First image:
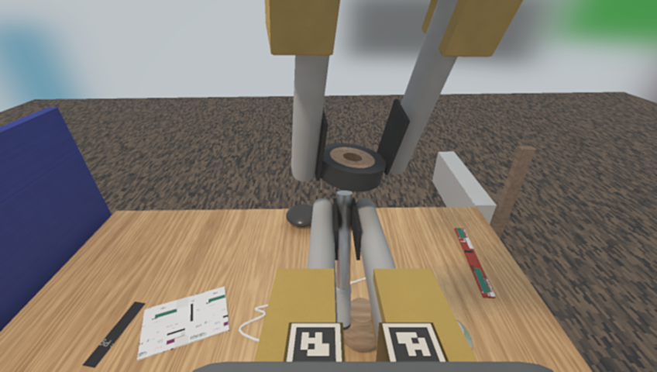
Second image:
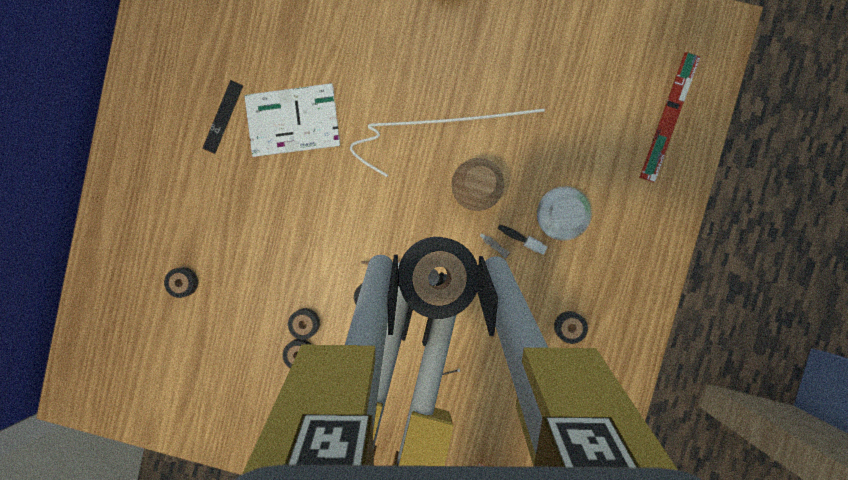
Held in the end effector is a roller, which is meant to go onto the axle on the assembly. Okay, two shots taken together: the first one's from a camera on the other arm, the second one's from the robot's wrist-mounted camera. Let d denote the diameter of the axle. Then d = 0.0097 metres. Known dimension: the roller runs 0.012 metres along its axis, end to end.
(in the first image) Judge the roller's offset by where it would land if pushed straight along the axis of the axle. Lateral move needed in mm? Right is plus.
-2 mm
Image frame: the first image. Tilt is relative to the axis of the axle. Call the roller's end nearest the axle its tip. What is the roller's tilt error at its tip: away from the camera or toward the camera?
The tip is off by 14° away from the camera.
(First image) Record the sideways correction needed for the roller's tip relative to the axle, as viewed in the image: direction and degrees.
Right, 9°
